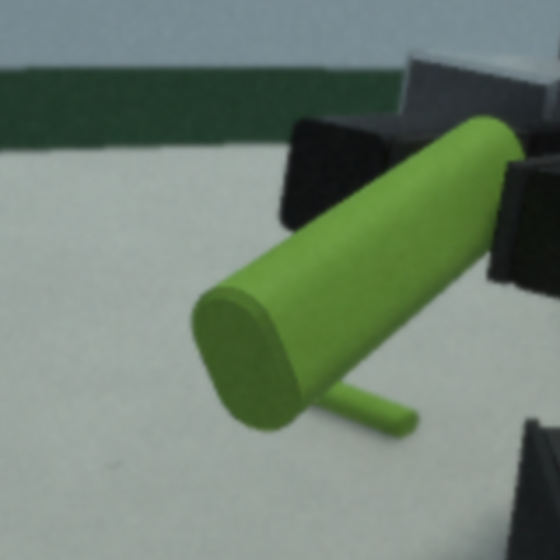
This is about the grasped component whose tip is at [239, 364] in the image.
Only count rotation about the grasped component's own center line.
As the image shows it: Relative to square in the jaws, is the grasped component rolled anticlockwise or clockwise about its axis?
Anticlockwise
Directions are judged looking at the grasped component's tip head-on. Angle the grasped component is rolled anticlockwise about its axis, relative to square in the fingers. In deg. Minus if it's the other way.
28
